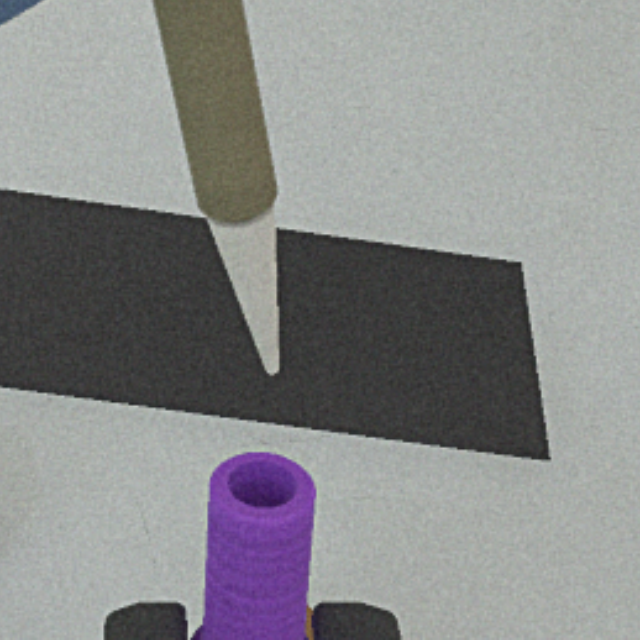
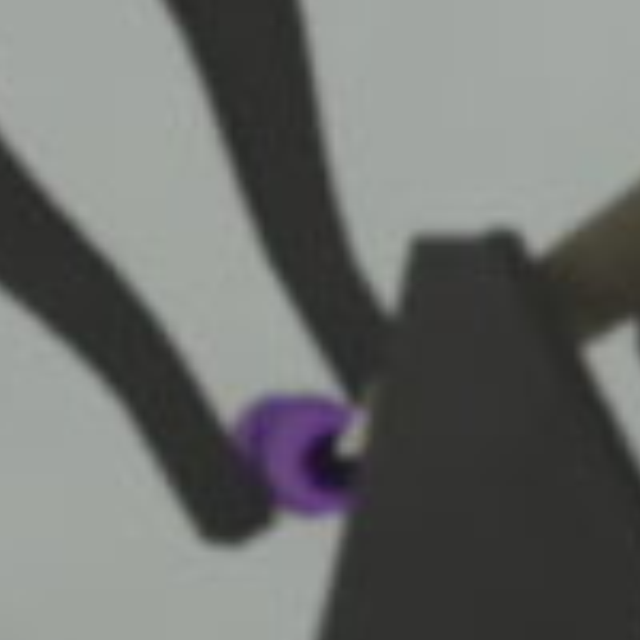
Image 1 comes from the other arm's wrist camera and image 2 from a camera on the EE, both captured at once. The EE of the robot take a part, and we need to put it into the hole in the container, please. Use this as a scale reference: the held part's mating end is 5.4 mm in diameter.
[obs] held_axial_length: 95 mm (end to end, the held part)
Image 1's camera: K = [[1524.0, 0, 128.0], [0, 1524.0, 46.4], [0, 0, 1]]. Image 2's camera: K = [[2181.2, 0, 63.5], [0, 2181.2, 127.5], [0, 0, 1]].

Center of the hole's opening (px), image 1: (262, 484)
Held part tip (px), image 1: (272, 369)
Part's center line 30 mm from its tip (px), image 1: (210, 64)
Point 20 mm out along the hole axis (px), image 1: (274, 291)
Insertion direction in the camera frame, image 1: [-0.01, 0.91, 0.42]
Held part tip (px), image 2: (344, 448)
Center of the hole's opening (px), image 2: (335, 462)
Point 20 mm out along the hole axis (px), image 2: (366, 470)
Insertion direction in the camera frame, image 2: [0.00, 0.12, 0.99]
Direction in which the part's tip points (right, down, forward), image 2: [-0.13, 0.31, 0.94]
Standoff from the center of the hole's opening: 13.6 mm
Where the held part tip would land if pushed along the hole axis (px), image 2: (324, 444)
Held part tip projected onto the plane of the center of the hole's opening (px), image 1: (264, 499)

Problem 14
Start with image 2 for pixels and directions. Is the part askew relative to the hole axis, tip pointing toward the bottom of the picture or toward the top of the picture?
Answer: Down

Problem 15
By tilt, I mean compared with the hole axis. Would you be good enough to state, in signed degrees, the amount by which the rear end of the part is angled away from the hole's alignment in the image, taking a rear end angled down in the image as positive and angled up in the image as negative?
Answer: -11°

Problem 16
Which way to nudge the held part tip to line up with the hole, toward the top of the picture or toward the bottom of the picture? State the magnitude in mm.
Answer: Down, 1.6 mm

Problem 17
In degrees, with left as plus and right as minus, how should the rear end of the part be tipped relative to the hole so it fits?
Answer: +7°

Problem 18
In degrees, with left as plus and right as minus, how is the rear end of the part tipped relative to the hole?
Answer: -7°

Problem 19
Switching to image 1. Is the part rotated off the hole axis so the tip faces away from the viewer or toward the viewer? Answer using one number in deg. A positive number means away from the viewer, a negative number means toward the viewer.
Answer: 7

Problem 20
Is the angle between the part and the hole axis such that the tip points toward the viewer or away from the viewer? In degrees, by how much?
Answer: Away, 7°
